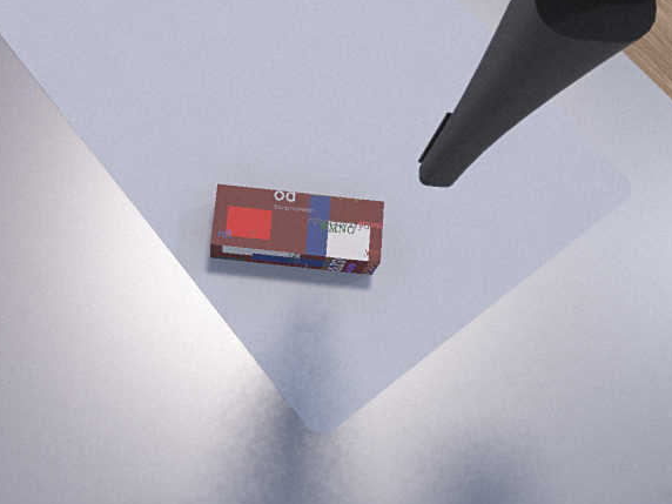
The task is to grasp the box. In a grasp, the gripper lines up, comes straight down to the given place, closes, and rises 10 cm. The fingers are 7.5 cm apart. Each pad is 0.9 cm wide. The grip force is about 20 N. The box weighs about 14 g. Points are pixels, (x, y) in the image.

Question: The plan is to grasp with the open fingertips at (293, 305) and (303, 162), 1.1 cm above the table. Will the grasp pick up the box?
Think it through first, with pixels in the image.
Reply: Way in: clear.
The fingers overlap it by 1.1 cm from their tips.
Width at the pads: 3.0 cm
Once gripped, the pads press on it head-on.
Weight: about 14 g
Center of mass: (295, 230), 0.2 cm horizontally from the middle of where it's gripped
The pads can hold that.
Answer: Yes.
